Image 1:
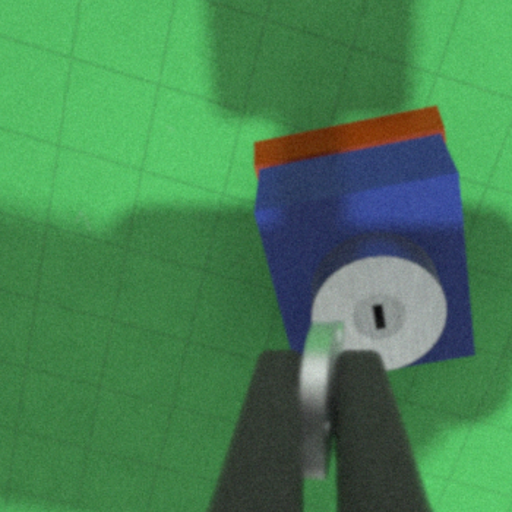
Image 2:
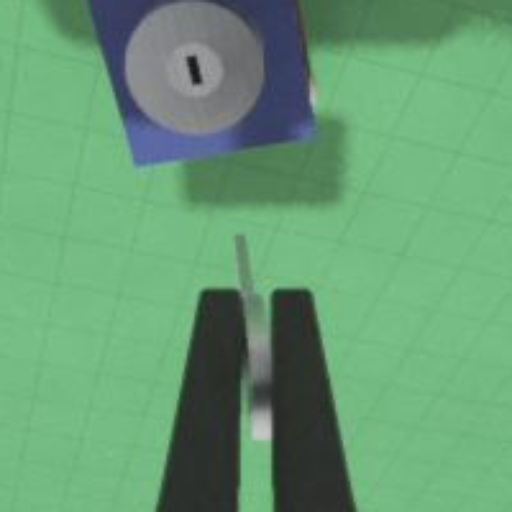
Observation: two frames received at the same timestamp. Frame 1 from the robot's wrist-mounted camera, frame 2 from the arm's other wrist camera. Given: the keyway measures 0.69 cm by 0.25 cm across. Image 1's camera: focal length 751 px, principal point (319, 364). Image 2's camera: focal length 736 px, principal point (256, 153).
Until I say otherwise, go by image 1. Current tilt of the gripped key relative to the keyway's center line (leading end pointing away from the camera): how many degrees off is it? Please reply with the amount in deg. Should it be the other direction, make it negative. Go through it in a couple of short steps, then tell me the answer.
If it were straight, the gripped key would be seen about 33° from end-on
It's seen about 21° from end-on
Its tail end leans 33 - 21 = 12° toward the camera, so its leading end points away from the camera
Final answer: 12

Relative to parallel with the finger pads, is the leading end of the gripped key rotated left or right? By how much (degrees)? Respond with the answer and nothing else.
Right, 6 deg

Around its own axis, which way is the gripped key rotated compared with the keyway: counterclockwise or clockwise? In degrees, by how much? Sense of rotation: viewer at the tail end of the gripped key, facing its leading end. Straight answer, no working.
Clockwise, 11 deg

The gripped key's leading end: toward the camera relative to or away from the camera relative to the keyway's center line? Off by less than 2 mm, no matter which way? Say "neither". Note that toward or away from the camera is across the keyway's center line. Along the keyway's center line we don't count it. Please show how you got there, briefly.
Image 1: leading end at (338, 326), keyway at (379, 316)
Image 2: leading end at (238, 238), keyway at (194, 70)
Let g be the gap along the axis, d the offset away from image 1's camera, and s the offset to the right in image 1
s ≈ -8.3 mm
In image 1 it looks 0.5 mm out along the axis: 0.53 g + 0.84 d + 0.04 s = 0.5
In image 2 it looks 27.6 mm out along the axis: 0.32 g - 0.85 d + 0.43 s = 27.6
Solving: g = 37.4 mm, d = -22.6 mm
Final answer: Toward

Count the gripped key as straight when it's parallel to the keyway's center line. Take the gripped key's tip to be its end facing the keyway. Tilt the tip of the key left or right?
Left

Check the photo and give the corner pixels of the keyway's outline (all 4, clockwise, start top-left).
(371, 305), (382, 303), (386, 328), (376, 329)

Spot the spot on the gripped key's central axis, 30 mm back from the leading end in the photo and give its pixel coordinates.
(320, 401)

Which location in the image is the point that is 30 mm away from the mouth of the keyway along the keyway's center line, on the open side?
(391, 395)

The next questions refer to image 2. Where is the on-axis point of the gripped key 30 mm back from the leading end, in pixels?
(255, 367)

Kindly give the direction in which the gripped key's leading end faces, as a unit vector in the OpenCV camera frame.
[-0.11, -0.59, 0.80]

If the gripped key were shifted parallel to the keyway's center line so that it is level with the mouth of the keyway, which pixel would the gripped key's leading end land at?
(245, 157)

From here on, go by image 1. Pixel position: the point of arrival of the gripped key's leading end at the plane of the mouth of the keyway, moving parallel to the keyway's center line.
(331, 233)

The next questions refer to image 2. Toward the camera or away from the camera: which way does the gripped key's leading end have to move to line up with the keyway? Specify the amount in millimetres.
Toward, 18.9 mm

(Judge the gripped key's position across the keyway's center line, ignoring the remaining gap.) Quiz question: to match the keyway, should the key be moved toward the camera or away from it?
Toward it

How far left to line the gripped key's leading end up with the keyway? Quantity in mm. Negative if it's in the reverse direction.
15.1

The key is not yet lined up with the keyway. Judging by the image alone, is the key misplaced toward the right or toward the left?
Toward the right
